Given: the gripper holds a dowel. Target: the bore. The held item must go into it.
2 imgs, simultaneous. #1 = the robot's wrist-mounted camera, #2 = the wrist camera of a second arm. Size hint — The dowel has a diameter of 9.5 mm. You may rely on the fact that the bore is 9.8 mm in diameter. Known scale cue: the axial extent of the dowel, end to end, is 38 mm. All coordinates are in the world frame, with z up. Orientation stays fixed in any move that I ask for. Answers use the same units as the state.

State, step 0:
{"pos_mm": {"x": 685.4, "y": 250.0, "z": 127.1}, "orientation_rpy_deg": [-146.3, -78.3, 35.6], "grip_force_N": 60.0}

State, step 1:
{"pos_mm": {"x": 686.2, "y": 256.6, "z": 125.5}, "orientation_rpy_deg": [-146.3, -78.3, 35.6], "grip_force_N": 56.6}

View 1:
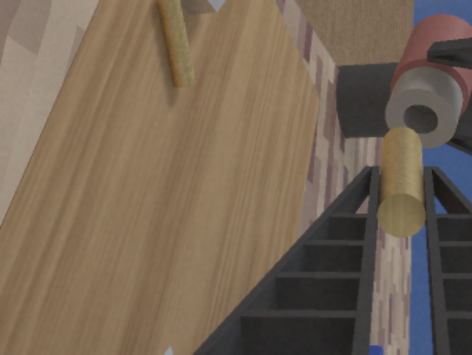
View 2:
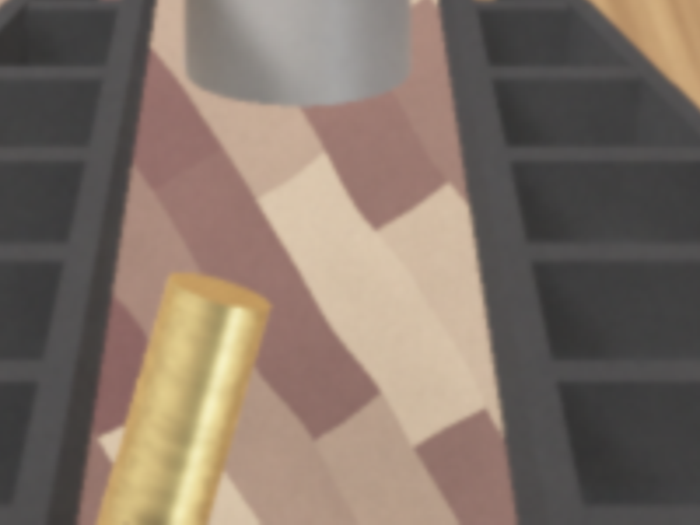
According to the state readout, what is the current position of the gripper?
{"x": 686.2, "y": 256.6, "z": 125.5}
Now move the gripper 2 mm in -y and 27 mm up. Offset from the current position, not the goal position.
{"x": 0.0, "y": -2.0, "z": 27.0}
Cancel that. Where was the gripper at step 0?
{"x": 685.4, "y": 250.0, "z": 127.1}
